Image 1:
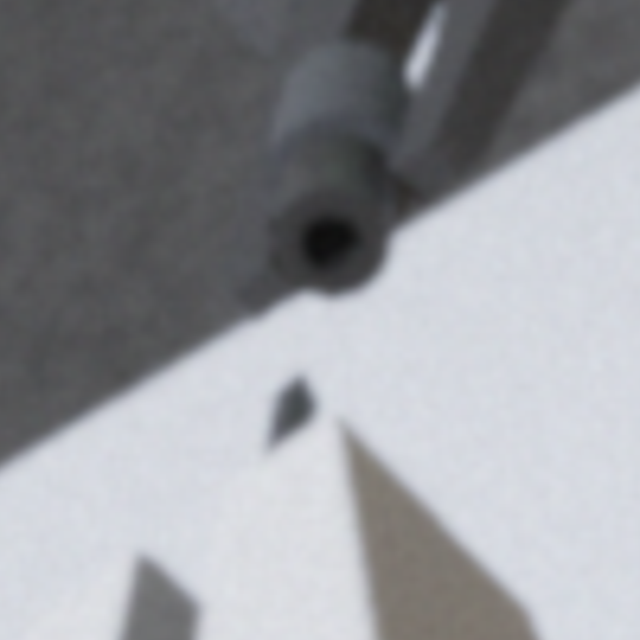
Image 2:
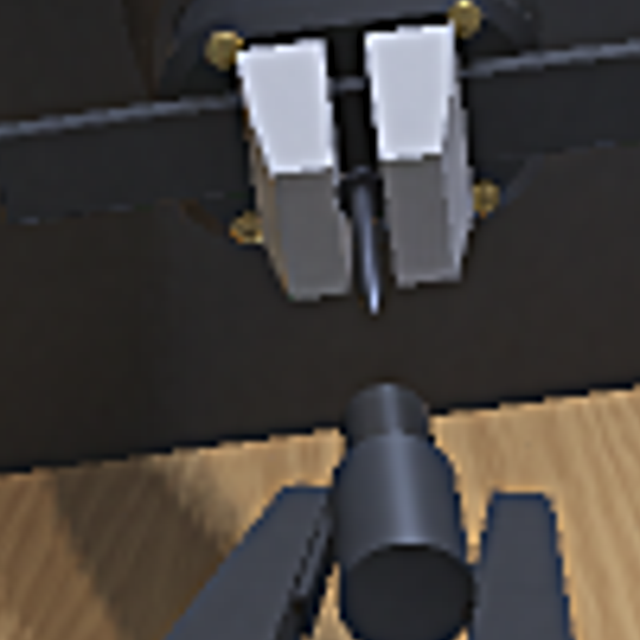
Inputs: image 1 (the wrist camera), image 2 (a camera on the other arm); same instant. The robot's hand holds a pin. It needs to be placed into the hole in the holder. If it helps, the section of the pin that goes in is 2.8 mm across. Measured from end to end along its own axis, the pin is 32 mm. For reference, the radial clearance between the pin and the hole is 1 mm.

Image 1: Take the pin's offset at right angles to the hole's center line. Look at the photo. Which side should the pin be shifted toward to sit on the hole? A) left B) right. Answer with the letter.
B
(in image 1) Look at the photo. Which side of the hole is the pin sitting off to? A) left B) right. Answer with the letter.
A
